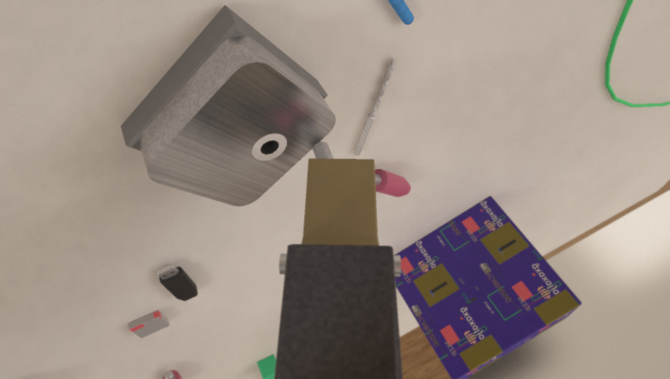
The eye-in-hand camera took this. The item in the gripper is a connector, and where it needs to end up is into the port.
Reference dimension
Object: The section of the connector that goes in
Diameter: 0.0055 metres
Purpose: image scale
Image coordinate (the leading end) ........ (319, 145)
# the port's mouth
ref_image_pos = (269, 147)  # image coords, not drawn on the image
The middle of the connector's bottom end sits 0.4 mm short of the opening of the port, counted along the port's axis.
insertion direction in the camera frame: [-0.44, -0.74, 0.51]
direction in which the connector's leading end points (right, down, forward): [-0.32, -0.82, 0.48]
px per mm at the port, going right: 3.2
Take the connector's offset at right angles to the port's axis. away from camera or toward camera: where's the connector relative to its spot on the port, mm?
away from camera, 11.3 mm
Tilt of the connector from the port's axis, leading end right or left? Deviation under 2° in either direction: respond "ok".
right
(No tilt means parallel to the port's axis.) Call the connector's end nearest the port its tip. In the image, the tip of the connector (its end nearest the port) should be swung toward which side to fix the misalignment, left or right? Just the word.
left
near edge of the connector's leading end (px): (318, 142)
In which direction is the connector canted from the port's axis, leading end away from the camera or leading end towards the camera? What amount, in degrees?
towards, 2°
